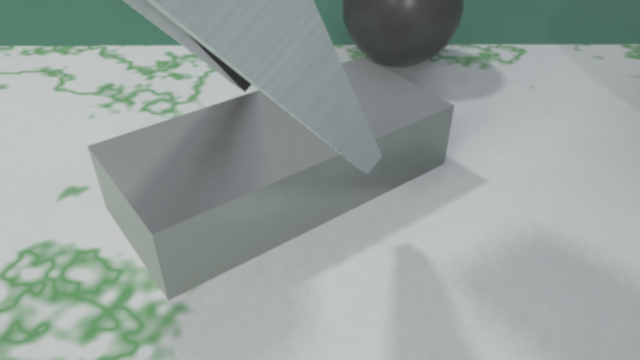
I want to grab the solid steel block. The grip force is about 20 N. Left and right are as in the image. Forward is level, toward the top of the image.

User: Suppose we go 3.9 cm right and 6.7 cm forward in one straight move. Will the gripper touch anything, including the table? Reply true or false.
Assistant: true
